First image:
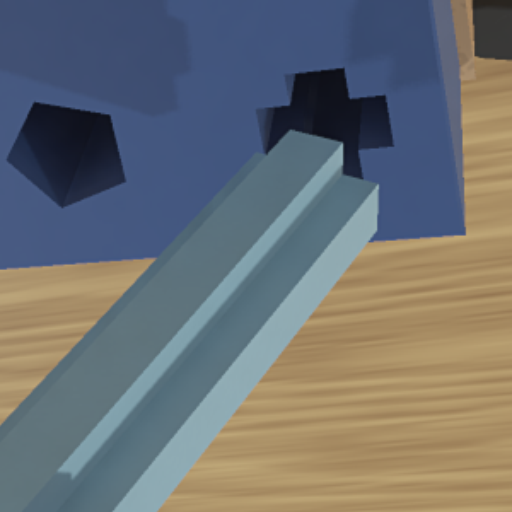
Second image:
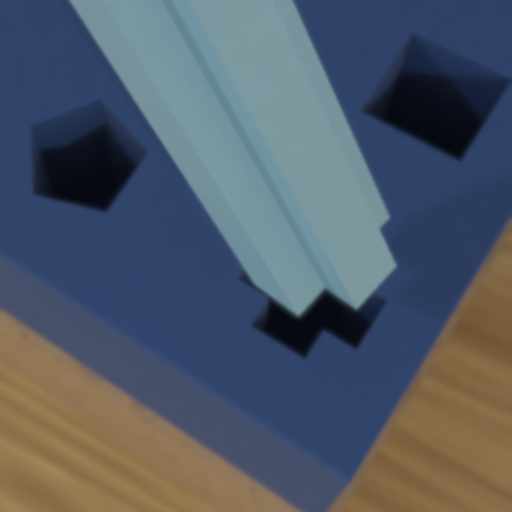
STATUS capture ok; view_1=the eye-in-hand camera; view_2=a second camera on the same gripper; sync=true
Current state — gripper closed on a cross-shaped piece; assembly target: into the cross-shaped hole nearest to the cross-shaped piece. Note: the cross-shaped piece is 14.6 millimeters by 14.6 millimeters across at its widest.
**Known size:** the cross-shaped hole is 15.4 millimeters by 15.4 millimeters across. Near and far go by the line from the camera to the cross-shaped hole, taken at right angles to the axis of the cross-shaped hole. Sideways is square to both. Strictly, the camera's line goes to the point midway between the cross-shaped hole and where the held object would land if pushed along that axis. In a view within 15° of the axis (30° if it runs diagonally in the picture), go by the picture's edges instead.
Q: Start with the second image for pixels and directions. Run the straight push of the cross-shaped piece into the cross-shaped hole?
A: No. Tilt the cross-shaped piece's rear end 20° right and 6° towards the camera, pivoting on its tip. Roll it 10° counterclockwise, as seen from its rear end. Then guide it straight in.
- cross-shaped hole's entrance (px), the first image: x=324, y=127
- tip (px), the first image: x=315, y=190
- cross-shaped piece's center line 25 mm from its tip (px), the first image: x=211, y=312
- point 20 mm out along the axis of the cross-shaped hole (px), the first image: x=313, y=212
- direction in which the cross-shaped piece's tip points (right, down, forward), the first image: [0.60, -0.47, 0.65]
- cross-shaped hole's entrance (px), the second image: x=311, y=289
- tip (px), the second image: x=321, y=251
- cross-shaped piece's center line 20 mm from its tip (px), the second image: x=268, y=155
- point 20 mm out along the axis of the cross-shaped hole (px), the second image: x=325, y=238
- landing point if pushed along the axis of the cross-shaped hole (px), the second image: x=310, y=289
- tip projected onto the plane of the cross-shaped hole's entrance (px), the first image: x=323, y=127

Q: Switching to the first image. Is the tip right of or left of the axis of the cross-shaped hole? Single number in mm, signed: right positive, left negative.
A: -0.1
